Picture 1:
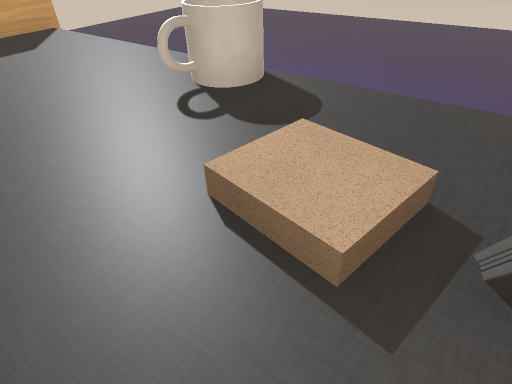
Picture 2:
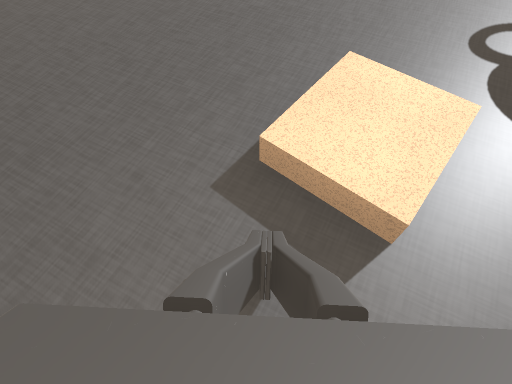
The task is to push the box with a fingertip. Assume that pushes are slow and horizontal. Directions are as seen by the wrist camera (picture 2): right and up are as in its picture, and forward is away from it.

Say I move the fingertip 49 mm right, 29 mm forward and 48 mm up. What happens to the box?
It slides along with almost no turn.

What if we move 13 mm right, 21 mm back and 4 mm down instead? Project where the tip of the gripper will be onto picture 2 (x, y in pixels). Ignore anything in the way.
[299, 272]
